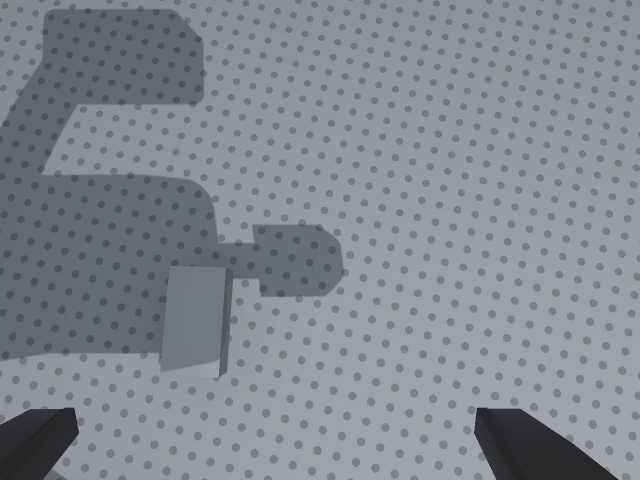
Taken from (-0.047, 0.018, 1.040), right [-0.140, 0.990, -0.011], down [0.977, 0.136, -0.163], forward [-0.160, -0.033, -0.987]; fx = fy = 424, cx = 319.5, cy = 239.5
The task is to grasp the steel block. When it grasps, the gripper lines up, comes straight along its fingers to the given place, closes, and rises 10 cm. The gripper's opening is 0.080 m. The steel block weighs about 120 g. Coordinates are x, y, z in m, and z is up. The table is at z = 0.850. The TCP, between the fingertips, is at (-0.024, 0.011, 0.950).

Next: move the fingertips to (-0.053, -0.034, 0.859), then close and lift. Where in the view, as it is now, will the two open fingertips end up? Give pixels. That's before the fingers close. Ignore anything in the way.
(111, 277) and (298, 276)

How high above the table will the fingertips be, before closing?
0.009 m

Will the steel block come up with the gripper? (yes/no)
yes
